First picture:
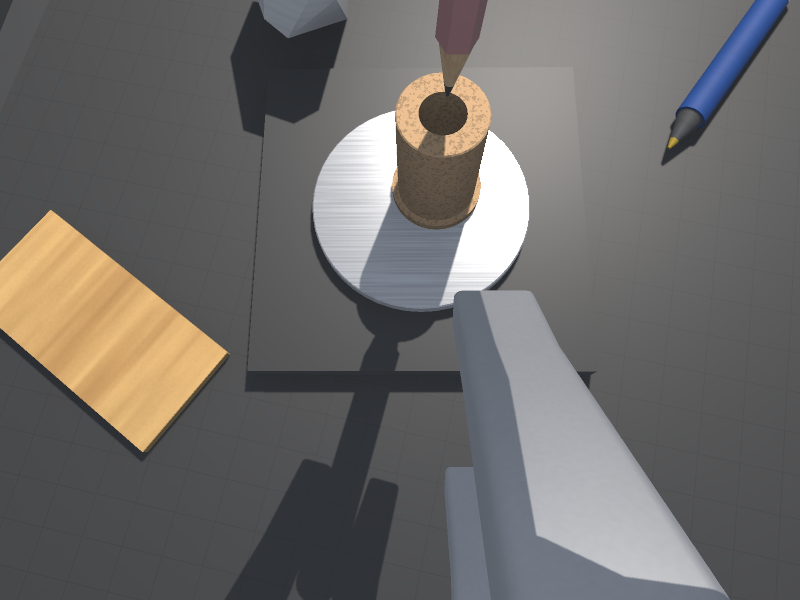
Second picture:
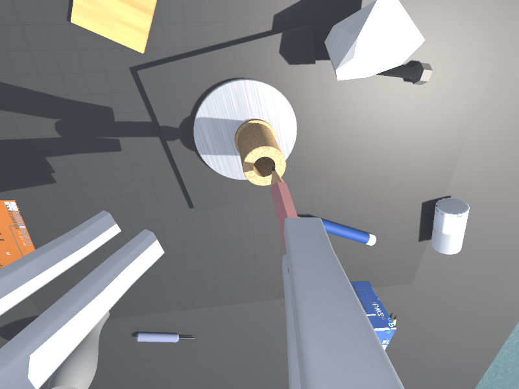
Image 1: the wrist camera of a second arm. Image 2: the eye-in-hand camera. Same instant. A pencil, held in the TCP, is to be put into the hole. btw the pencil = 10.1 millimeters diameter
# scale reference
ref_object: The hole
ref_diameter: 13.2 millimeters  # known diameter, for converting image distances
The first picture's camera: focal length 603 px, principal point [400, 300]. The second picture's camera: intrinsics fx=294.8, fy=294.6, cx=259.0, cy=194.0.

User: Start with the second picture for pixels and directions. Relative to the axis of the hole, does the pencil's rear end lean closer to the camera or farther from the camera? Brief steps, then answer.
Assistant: If it were straight, the pencil would be seen about 28° from end-on
It's seen about 30° from end-on
Its rear end leans 30 - 28 = 2° farther from the camera, so its leading end points closer to the camera
Answer: Farther

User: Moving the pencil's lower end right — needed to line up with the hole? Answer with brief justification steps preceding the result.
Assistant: Leading end at [272, 167], hole at [264, 166]
Gap along the axis ≈ 1.6 mm
Pushed straight in, it lands at [272, 166]
Its miss has a component of 7.7 px right
Scale that way ≈ 1.7 px/mm
Offset = 7.7 / 1.7 = 4.5 mm
Answer: No

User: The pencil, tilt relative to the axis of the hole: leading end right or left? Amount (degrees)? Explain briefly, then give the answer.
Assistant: Leading end at [272, 167]
30 mm back along its center line: [281, 196]
If it were straight, that would be at [283, 193]
The difference has a component of 2.7 px left
At about 2.0 px/mm, that's 2.7 / 2.0 = 1.4 mm
Its rear end leans asin(1.4 / 30) = 3° that way, so its leading end points right
Answer: Right, 3°

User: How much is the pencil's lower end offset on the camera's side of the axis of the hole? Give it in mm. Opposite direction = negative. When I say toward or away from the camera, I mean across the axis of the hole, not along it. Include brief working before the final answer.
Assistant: The second picture: leading end at [272, 167], hole at [264, 166]
The first picture: leading end at [447, 94], hole at [443, 113]
Let g be the gap along the axis, d the offset away from the second picture's camera, and s the offset to the right in the second picture
s ≈ 4.5 mm
In the second picture it looks 2.0 mm out along the axis: 0.46 g + 0.89 d - 0.03 s = 2.0
In the first picture it looks 0.7 mm across the axis (right is positive): 0.98 d - 0.2 s = 0.7
Solving: g = 1.5 mm, d = 1.6 mm
Answer: -1.6
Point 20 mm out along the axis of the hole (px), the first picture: [447, 65]
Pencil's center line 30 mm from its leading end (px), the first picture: [460, 18]
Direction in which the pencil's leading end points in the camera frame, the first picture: [-0.02, 0.22, 0.98]
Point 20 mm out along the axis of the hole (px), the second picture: [269, 183]
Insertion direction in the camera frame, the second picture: [-0.13, -0.51, 0.85]
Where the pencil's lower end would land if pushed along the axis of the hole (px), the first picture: [447, 98]
